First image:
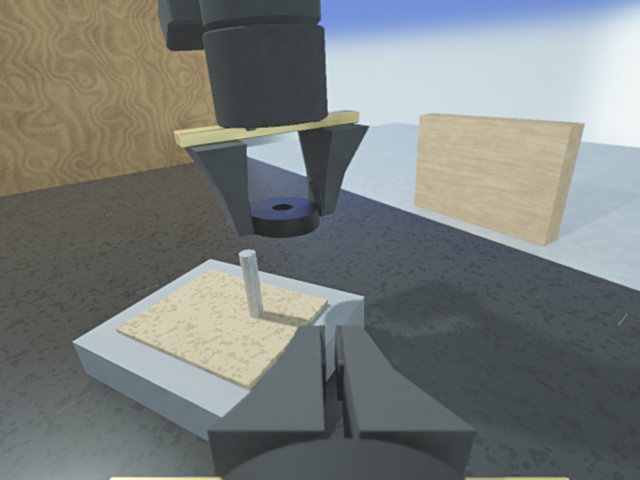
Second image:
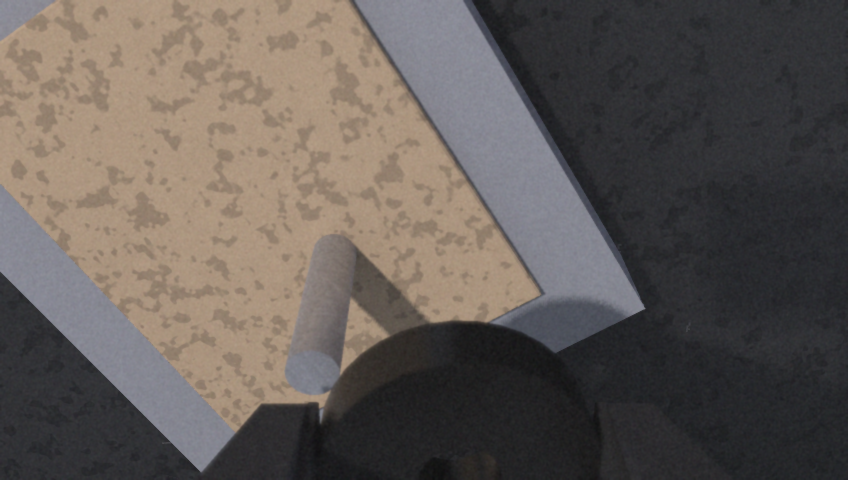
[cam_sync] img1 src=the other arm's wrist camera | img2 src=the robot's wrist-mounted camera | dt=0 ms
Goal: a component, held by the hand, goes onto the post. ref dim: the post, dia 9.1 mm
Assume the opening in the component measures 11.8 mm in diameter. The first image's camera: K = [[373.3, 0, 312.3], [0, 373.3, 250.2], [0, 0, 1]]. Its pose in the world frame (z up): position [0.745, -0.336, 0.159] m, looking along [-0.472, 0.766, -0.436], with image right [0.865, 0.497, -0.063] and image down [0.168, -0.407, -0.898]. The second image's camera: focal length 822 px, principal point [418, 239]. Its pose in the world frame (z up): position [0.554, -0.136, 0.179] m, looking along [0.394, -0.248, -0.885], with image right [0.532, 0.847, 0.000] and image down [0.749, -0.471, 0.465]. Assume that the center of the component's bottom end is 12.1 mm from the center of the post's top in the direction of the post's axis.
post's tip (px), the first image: [247, 253]
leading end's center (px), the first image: [283, 224]
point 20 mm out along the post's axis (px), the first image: [242, 219]
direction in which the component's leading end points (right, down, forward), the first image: [0.02, 0.91, 0.42]
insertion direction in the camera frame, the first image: [0.06, 0.90, 0.44]
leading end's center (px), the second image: [453, 430]
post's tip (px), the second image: [312, 373]
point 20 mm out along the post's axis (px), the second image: [296, 458]
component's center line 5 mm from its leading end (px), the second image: [456, 453]
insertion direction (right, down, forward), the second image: [0.00, -0.47, 0.89]
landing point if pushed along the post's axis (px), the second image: [451, 381]
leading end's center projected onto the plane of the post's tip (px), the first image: [285, 244]
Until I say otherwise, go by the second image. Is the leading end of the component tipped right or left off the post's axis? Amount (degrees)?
left, 3°
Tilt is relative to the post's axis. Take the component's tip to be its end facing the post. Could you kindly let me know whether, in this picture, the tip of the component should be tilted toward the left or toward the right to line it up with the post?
The tip should be tilted toward the right.
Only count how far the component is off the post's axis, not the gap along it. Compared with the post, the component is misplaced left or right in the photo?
Right
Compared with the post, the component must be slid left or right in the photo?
Left
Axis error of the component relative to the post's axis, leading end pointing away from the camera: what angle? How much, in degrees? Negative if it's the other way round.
0
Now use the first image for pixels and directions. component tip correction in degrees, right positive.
3
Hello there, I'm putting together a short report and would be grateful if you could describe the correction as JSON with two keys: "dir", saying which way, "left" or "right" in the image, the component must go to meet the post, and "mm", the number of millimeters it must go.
{"dir": "left", "mm": 22.3}
